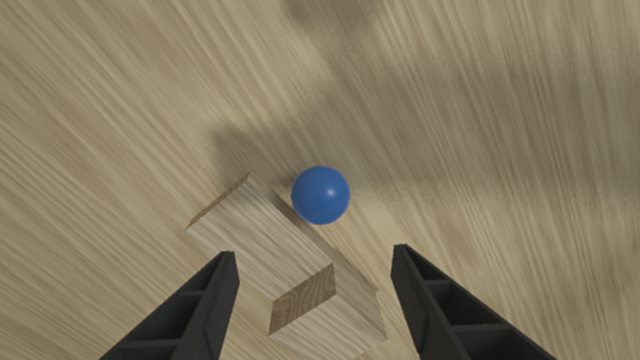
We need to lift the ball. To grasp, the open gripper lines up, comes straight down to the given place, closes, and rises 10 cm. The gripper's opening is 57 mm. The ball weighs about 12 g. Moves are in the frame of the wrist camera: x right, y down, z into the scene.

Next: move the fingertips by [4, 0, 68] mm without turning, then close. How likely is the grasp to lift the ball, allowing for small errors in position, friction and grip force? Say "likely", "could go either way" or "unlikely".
unlikely

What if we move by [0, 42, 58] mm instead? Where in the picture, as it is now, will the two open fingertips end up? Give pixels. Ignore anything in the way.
[266, 311] and [366, 306]

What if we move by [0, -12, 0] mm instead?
[237, 234] and [391, 228]
